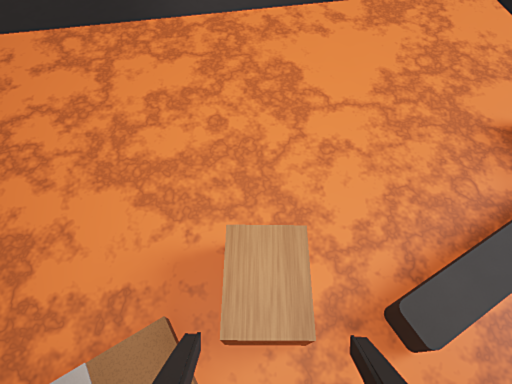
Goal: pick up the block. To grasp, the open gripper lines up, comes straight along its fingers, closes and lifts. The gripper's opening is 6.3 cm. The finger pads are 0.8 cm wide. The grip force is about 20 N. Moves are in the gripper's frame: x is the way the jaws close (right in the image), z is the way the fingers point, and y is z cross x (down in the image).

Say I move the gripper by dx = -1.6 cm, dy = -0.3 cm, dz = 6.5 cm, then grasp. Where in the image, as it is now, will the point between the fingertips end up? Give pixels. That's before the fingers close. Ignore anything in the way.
(243, 278)

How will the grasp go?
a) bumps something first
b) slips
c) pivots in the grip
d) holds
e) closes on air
a

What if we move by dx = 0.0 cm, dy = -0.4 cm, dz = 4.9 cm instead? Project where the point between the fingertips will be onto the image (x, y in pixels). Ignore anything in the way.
(270, 287)
